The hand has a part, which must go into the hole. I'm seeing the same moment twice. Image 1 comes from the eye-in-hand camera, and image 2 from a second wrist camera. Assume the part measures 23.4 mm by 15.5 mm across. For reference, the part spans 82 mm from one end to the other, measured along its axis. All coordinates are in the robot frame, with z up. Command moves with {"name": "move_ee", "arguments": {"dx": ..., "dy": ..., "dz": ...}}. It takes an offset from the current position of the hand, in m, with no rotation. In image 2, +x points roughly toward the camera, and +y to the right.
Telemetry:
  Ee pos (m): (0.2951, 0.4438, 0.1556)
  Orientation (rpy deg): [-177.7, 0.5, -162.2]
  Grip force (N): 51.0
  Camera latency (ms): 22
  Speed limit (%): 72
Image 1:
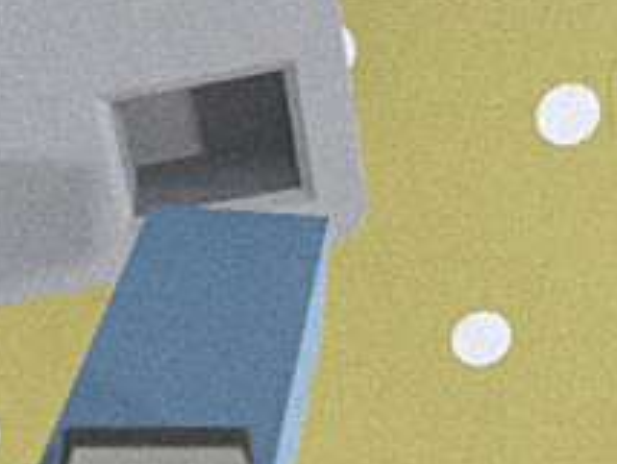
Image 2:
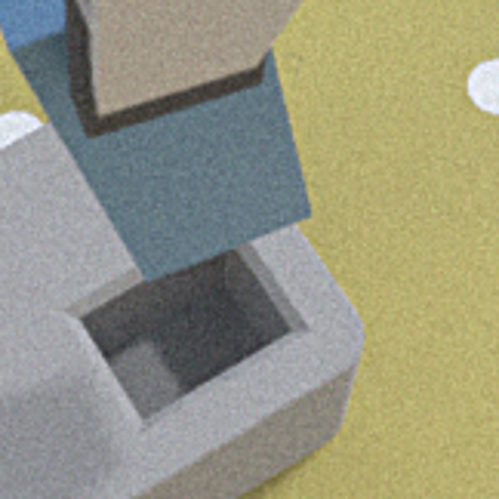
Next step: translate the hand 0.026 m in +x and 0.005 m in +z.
{"name": "move_ee", "arguments": {"dx": 0.0260, "dy": 0.0000, "dz": 0.0050}}

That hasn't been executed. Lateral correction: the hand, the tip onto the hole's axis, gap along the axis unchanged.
{"name": "move_ee", "arguments": {"dx": 0.0016, "dy": -0.0036, "dz": 0.0000}}
